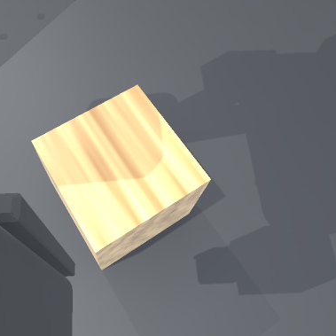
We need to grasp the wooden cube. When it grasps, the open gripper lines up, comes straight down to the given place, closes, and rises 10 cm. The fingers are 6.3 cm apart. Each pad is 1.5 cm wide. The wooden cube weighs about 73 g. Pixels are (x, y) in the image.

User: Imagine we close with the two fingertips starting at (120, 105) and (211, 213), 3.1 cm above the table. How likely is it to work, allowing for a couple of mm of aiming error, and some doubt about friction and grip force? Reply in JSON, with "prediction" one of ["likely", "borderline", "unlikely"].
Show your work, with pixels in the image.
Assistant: Way in: clear.
The fingers overlap it by 1.9 cm from their tips.
Width at the pads: 4.9 cm
Once gripped, the pads press on it head-on.
Weight: about 73 g
Center of mass: (118, 181), 2.2 cm horizontally from the middle of where it's gripped
The pads can hold that.
Answer: {"prediction": "likely"}
